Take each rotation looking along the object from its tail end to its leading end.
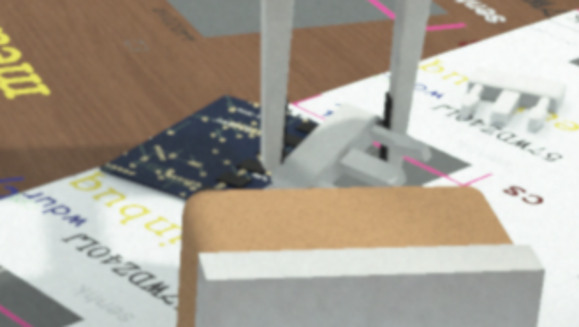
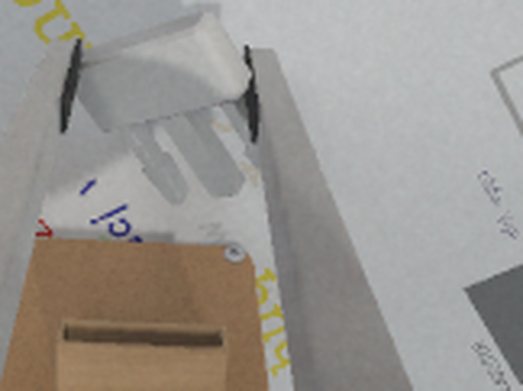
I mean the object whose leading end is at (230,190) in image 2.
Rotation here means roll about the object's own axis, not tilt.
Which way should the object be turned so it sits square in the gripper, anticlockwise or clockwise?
Anticlockwise

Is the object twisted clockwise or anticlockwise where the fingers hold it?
Clockwise
